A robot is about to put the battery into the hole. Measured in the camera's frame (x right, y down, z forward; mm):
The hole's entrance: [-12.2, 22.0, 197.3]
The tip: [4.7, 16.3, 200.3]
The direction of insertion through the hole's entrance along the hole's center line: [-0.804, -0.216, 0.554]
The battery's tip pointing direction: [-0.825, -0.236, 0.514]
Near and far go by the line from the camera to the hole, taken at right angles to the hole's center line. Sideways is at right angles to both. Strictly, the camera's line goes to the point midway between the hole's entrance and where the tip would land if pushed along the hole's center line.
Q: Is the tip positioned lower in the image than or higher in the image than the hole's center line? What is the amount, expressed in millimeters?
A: 11.1 mm higher

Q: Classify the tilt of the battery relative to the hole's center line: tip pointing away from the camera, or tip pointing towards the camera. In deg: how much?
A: 2.8° towards

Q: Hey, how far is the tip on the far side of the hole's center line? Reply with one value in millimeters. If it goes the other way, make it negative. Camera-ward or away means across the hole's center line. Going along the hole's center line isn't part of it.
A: 9.5
